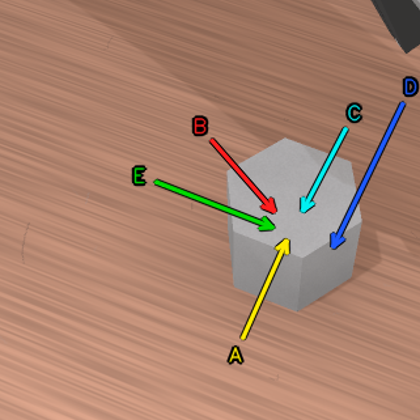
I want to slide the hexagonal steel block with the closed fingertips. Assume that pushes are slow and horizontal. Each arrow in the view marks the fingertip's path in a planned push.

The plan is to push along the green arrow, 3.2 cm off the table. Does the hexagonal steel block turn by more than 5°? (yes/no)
yes
